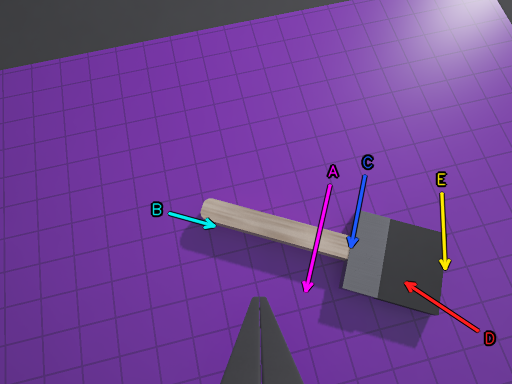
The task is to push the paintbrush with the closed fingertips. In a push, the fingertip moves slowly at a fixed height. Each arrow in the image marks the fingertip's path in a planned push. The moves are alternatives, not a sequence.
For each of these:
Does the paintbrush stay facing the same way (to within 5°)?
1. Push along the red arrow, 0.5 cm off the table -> Yes.
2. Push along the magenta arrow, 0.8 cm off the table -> No.
